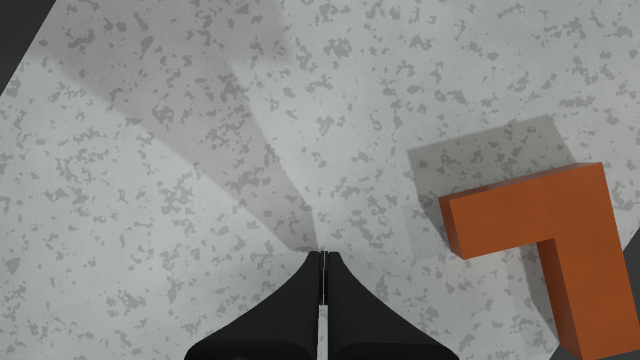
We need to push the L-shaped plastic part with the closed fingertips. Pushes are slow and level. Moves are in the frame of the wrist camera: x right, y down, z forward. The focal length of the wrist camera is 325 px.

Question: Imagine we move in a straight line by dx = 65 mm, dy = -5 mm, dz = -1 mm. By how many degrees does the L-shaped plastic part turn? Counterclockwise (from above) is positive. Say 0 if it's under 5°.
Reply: 0
